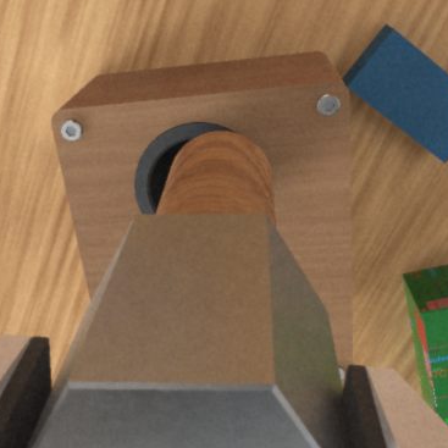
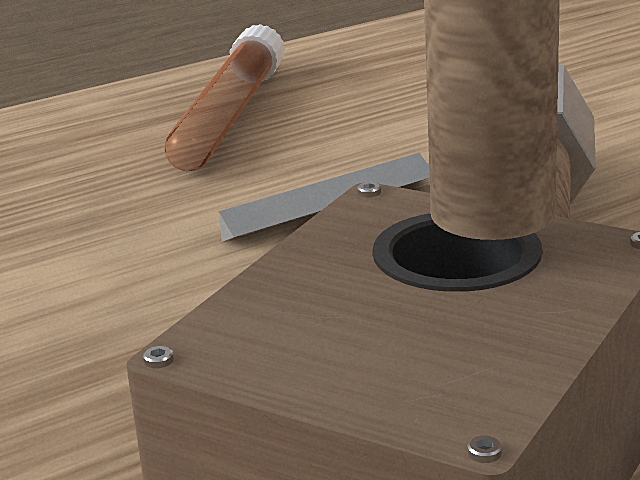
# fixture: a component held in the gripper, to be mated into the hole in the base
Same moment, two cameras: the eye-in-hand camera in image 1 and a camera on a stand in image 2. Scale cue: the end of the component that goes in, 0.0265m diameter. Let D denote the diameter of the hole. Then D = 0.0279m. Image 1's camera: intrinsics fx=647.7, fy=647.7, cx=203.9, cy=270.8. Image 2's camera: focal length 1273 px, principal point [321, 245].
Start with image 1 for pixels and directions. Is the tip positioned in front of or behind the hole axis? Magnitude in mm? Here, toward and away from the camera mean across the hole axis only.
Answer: In front, 6 mm
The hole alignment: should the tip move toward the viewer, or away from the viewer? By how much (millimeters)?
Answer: Away, 6 mm
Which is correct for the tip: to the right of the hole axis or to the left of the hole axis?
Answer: Right
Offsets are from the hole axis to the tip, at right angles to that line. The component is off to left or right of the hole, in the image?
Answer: Right
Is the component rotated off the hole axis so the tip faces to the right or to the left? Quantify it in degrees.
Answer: Right, 0.1°
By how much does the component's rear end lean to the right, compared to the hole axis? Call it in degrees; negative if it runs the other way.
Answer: -0.1
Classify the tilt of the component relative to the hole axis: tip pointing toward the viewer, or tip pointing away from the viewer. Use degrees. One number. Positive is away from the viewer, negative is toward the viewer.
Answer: -0.8
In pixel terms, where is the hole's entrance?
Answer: [200, 189]
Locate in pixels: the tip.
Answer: [221, 181]
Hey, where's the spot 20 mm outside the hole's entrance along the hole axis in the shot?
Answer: [194, 217]
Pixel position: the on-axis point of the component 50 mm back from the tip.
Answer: [209, 272]
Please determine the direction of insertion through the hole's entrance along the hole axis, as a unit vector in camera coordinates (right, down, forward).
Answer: [0.06, -0.46, 0.89]
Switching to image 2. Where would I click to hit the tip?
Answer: [492, 211]
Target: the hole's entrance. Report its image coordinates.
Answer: [456, 246]
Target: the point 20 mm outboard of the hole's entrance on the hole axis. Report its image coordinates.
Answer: [456, 161]
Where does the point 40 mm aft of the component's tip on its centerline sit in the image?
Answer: [491, 30]
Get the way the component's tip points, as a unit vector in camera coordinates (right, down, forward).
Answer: [0.07, 0.89, 0.45]
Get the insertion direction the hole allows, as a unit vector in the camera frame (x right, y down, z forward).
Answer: [0.06, 0.89, 0.45]
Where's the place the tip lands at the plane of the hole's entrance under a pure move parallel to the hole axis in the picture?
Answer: [492, 243]
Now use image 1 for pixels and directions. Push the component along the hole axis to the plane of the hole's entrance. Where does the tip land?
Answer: [222, 171]
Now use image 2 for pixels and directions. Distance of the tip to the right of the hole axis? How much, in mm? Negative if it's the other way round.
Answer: 8
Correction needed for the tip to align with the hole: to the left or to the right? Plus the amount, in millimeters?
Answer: Left, 8 mm
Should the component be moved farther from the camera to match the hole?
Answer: No
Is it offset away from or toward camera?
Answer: Away
